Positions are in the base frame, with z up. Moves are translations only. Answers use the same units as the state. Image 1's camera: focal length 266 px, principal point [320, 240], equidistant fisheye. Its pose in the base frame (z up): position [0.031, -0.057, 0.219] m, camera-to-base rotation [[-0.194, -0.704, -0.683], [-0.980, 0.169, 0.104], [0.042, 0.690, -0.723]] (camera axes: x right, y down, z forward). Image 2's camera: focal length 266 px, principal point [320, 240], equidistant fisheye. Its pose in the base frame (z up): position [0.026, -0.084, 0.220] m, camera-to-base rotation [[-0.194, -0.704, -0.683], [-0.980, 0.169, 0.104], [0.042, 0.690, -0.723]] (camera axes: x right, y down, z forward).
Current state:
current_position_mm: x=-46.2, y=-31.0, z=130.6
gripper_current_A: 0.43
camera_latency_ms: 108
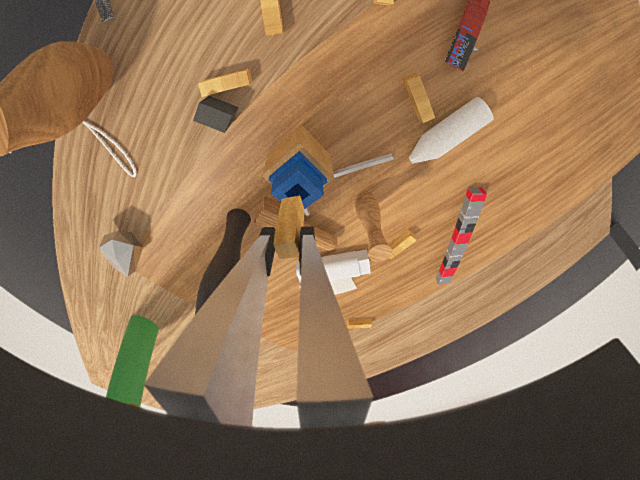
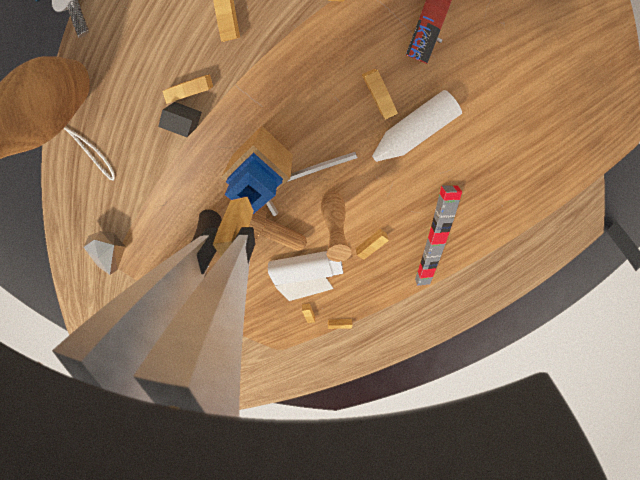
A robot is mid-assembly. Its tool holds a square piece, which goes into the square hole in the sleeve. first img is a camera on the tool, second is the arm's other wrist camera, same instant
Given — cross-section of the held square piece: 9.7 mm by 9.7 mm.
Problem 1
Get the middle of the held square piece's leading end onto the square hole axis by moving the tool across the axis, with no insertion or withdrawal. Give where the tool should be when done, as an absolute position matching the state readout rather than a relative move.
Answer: x=-48.2, y=-32.3, z=130.6
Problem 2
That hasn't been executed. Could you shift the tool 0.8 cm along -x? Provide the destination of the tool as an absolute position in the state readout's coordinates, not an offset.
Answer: x=-54.2, y=-31.0, z=130.6
